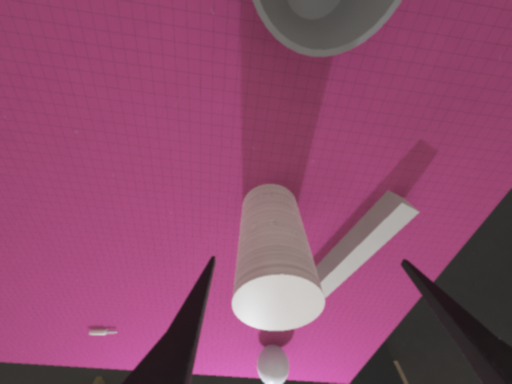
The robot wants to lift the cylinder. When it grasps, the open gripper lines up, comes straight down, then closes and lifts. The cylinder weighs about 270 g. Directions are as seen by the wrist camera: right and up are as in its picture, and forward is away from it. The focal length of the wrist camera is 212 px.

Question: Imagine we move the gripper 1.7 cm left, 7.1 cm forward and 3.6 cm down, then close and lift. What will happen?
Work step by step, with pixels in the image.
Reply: Open fingertips: (211, 274) and (328, 276)
Their height above the table: 6.5 cm
Way in: clear.
The fingers overlap it by 4.6 cm from their tips.
They meet a corner or a slope.
That's too steep for friction to hold.
Answer: It slips out as the fingers close.
